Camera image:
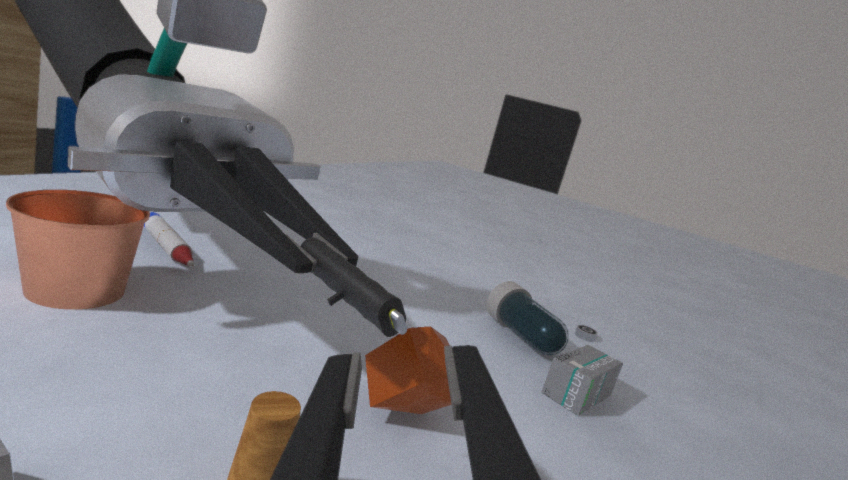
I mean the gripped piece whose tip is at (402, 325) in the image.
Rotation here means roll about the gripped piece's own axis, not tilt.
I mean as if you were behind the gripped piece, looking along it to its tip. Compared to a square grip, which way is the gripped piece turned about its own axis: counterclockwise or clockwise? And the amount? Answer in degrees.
Clockwise, 31°

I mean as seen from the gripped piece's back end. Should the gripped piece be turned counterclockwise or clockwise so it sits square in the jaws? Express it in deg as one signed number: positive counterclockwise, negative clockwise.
31

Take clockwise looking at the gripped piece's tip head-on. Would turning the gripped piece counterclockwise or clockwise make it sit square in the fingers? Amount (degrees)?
Clockwise, 31°

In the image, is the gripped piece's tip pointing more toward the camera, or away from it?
Toward
